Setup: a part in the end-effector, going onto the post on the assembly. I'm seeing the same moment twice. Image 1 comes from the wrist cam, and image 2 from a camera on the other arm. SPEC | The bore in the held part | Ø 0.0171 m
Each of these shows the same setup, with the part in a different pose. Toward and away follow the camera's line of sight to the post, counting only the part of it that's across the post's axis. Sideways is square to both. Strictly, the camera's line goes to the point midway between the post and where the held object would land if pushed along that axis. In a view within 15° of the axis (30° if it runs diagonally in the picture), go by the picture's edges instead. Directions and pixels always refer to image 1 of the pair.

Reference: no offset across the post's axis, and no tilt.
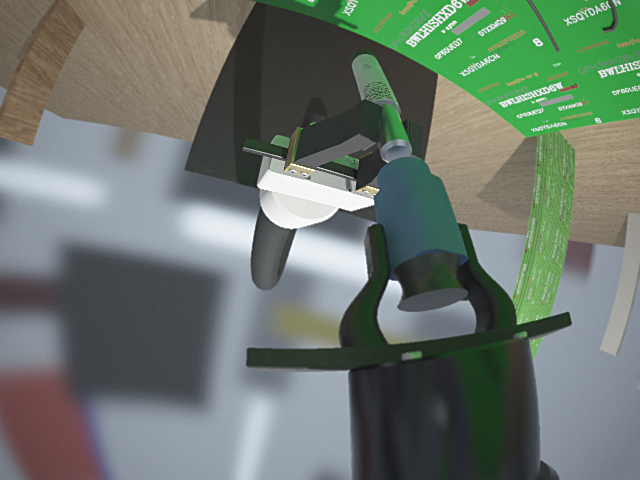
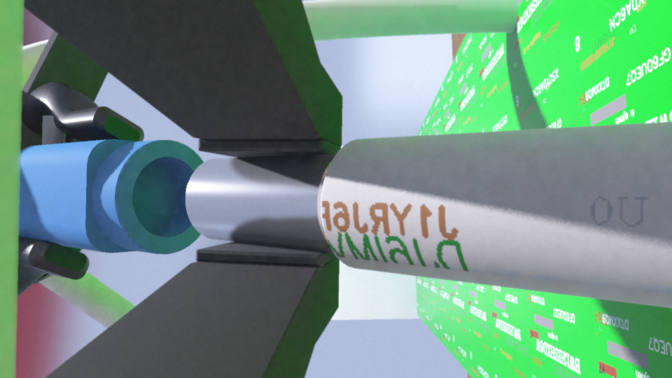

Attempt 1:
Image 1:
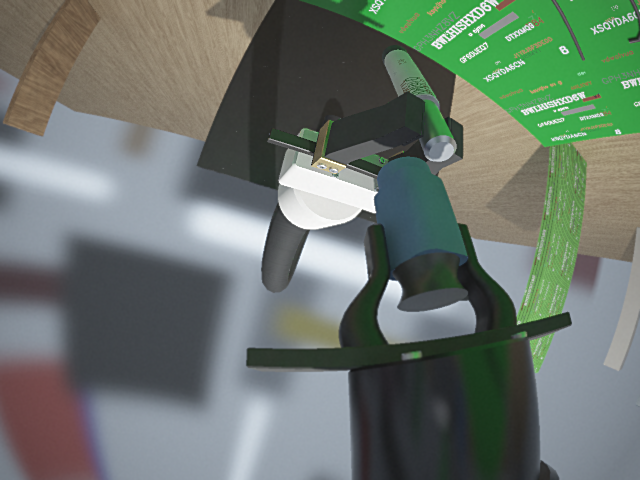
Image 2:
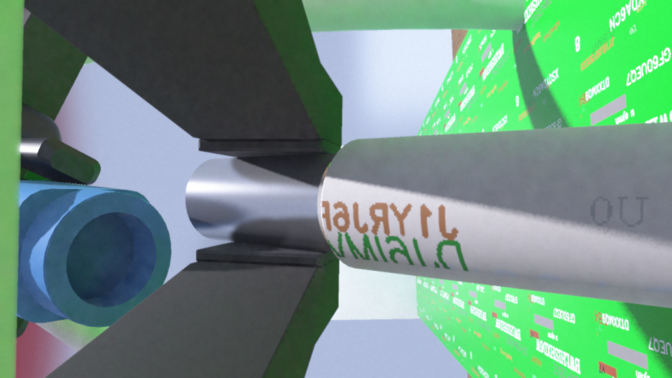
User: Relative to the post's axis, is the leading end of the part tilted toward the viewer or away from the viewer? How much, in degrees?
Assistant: toward, 2°
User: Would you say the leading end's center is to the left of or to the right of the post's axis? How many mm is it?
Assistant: left, 19.9 mm
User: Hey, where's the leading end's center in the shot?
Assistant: [403, 176]

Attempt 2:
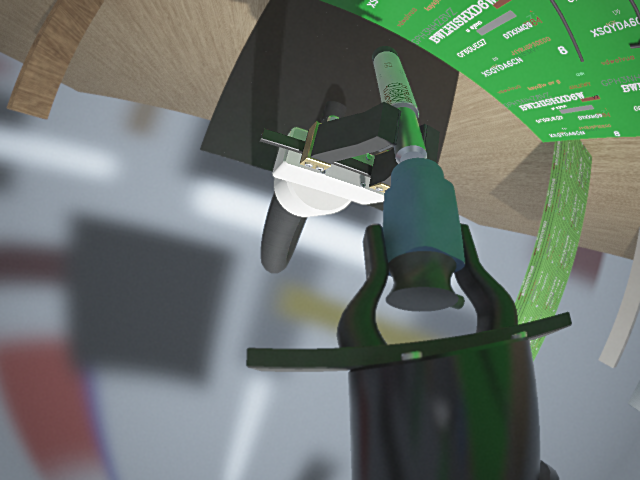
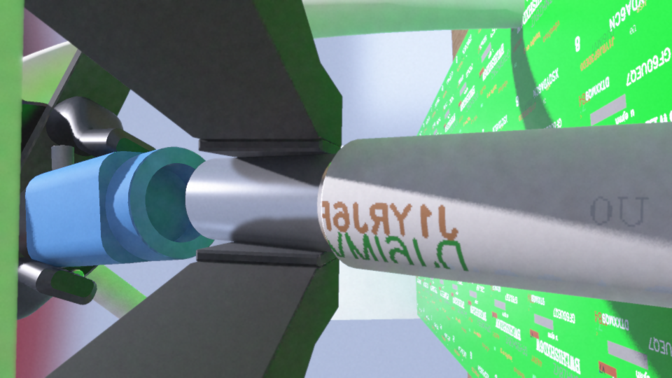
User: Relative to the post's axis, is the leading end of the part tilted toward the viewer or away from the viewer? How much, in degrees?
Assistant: away, 6°
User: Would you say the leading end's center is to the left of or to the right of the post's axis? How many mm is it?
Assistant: right, 0.9 mm
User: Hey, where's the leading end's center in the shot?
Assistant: [417, 177]
